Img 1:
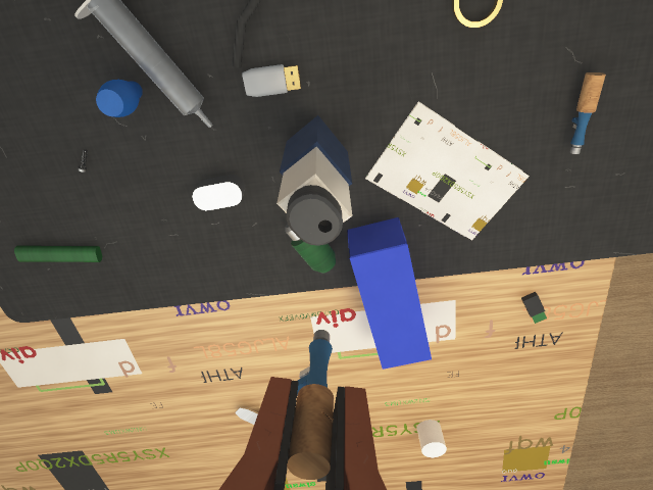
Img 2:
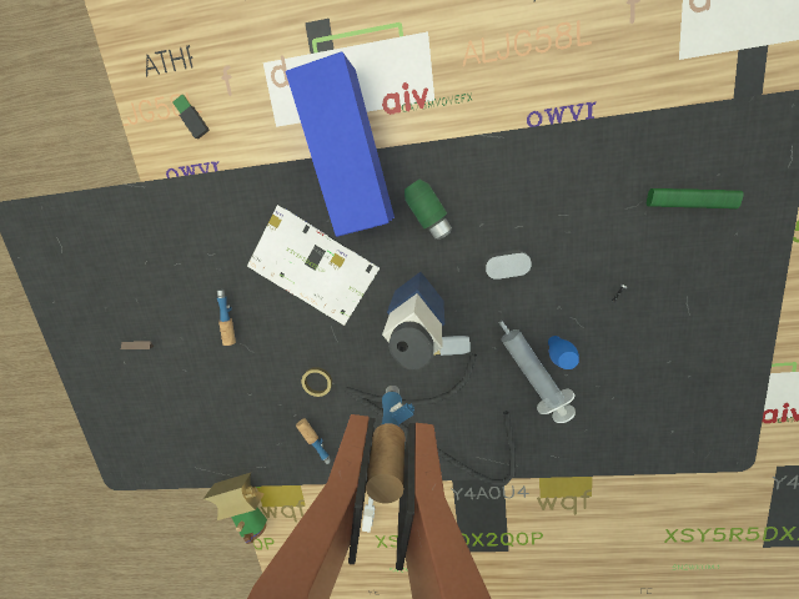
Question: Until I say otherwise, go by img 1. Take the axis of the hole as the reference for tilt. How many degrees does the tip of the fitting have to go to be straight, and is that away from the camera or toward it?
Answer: 2°, toward the camera
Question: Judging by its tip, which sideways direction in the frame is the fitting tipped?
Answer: Right
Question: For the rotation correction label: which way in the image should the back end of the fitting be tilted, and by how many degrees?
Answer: Right, 4°
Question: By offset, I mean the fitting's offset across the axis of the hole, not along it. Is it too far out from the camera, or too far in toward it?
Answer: Too far out from the camera, 9.3 mm.
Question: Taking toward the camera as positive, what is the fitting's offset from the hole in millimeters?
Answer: -9.3 mm
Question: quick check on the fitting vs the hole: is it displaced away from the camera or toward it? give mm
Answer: away from the camera, 9.3 mm
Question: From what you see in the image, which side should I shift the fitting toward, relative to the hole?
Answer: The right
